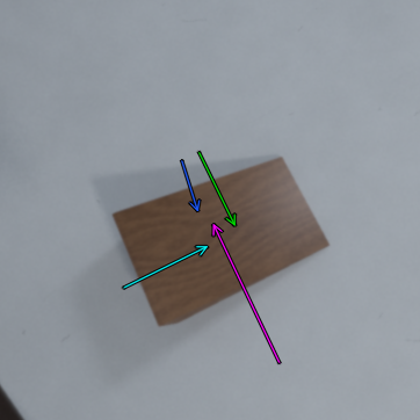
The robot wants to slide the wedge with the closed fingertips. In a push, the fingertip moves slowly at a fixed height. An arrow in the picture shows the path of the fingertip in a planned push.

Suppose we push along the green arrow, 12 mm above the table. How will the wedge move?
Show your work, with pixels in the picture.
The push goes from (199, 152) to (234, 224).
In the picture, it goes mostly down.
The center of mass is at (208, 243).
The push's line passes right of the center of mass.
Pushing down, right of the center of mass, turns it clockwise.
Answer: It slides, and turns clockwise by about 25° (seen from above).
